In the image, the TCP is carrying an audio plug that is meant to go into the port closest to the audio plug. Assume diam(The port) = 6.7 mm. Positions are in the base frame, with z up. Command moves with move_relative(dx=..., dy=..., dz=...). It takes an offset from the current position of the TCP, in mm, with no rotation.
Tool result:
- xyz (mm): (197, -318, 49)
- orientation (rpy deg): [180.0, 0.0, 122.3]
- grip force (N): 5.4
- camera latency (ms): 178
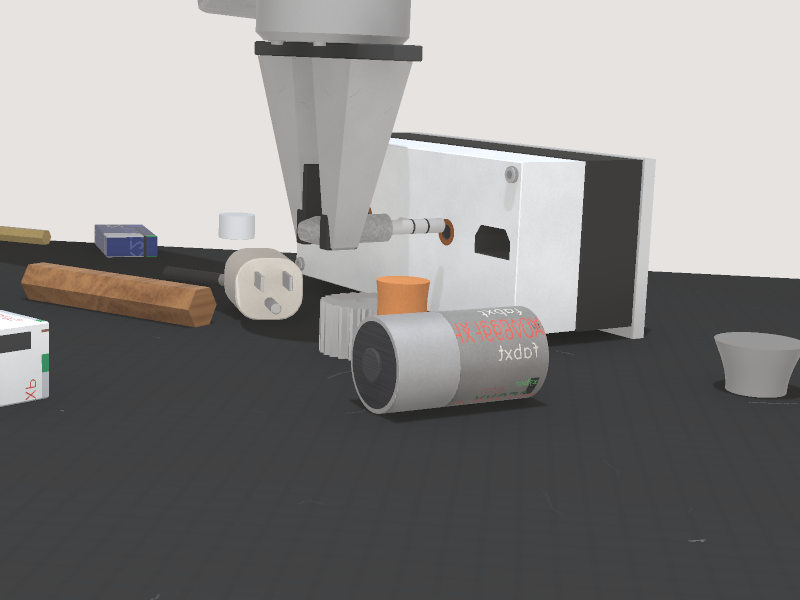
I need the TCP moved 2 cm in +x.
move_relative(dx=20, dy=0, dz=0)
